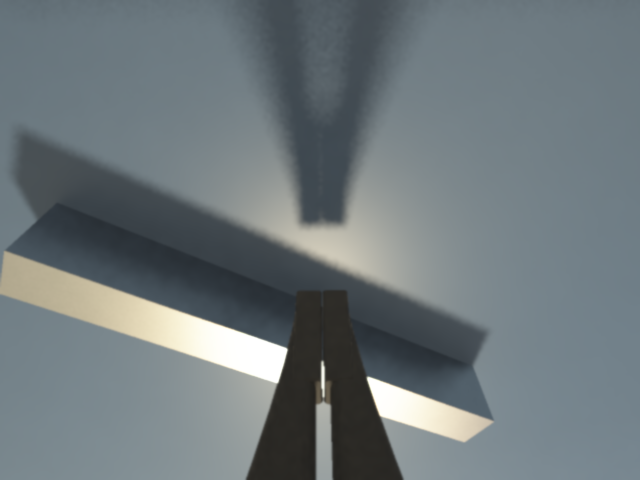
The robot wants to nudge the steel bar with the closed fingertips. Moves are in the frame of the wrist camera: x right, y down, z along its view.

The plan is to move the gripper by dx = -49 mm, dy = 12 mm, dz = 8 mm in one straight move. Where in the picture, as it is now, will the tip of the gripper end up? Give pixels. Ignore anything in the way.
[167, 336]

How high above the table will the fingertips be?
20 mm

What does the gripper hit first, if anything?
The steel bar

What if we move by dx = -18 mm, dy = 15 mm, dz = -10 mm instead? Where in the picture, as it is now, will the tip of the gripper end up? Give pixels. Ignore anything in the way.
[254, 363]

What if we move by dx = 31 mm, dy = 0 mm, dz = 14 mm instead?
[417, 295]

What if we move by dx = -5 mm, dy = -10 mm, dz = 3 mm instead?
[306, 268]
